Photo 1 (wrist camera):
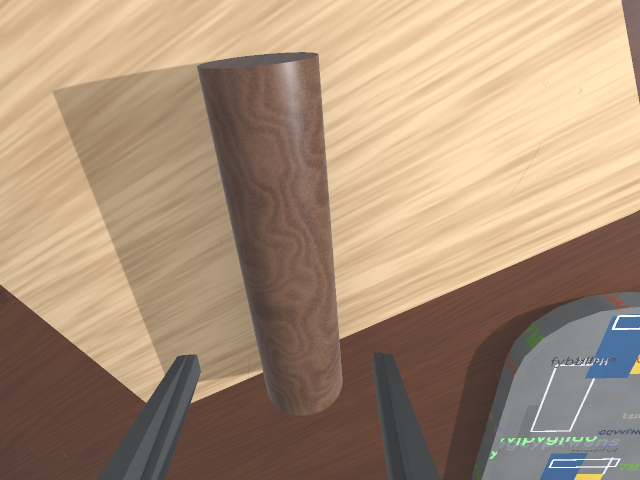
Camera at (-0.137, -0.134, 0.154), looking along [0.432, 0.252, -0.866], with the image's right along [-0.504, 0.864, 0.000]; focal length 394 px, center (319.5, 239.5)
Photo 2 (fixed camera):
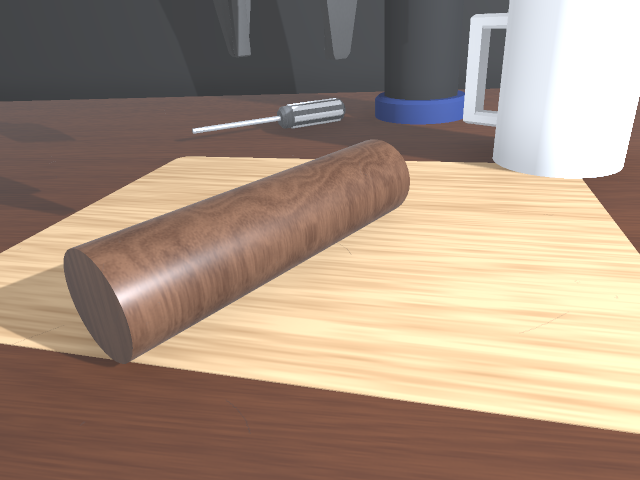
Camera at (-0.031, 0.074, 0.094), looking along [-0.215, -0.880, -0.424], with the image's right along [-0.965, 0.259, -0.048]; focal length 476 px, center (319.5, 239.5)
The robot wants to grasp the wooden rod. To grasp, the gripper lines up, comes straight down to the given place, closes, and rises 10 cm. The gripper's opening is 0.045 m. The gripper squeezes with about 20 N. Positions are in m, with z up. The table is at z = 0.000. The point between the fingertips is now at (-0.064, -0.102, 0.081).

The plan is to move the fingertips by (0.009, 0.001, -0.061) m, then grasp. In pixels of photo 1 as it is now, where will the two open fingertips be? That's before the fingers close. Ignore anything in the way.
(232, 260) and (344, 258)

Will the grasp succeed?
Yes

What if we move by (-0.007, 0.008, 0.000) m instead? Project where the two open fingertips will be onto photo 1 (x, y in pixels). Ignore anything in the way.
(238, 357) and (413, 355)

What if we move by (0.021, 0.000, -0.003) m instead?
(175, 397) and (331, 396)

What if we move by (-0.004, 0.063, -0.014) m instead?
(397, 391) and (535, 389)

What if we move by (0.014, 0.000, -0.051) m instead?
(220, 283) and (337, 282)

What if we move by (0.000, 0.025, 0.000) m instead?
(283, 394) and (447, 392)

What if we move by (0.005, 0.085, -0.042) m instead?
(415, 365) and (524, 363)

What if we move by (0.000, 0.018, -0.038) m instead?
(274, 297) and (401, 296)
